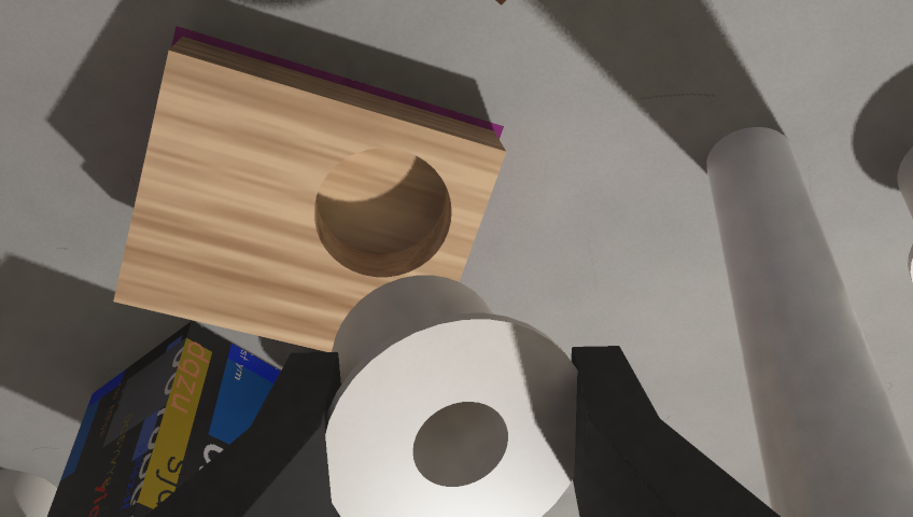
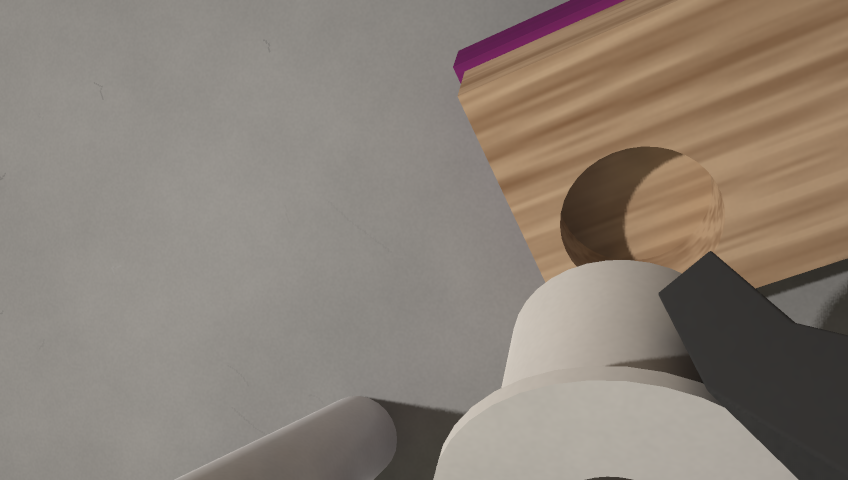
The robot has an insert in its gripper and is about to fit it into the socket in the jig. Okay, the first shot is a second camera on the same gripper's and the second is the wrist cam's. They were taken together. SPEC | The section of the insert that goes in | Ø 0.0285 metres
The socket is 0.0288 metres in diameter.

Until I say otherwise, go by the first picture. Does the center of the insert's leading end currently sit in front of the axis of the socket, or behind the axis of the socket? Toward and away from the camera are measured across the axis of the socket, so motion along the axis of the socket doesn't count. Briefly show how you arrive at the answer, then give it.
The first picture: leading end at (417, 354), socket at (383, 214)
The second picture: leading end at (623, 352), socket at (641, 222)
Let g be the gap along the axis, d the offset away from the first picture's camera, and s the offset to the right in the first picture
s ≈ 2.5 mm
In the first picture it looks 23.6 mm out along the axis: 0.34 g + 0.94 d - 0.02 s = 23.6
In the second picture it looks 15.6 mm out along the axis: 0.43 g - 0.77 d + 0.47 s = 15.6
Solving: g = 47.7 mm, d = 7.9 mm
Final answer: behind
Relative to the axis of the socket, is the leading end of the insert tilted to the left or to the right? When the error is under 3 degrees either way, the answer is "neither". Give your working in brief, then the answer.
Leading end at (417, 354)
20 mm back along its center line: (447, 417)
If it were straight, that would be at (427, 420)
The difference has a component of 20.6 px to the right
At about 6.88 px/mm, that's 20.6 / 6.88 = 3.0 mm
Its tail end leans asin(3.0 / 20) = 9° that way, so its leading end points to the left
Final answer: left
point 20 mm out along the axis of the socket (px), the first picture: (387, 250)
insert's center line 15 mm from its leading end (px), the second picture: (620, 436)
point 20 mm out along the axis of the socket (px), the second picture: (655, 276)
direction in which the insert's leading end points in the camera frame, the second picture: [0.22, -0.53, 0.82]
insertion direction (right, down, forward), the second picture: [0.12, -0.44, 0.89]
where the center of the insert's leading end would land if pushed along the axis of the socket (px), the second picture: (598, 204)
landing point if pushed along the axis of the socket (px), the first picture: (400, 247)
